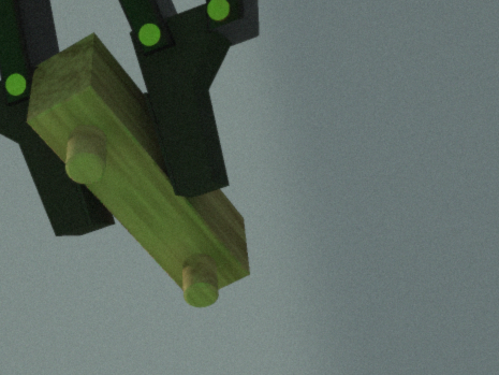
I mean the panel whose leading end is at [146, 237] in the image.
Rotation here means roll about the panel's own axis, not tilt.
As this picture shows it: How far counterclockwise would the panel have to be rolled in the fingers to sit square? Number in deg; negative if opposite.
-10

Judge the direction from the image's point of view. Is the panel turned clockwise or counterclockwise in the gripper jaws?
counterclockwise
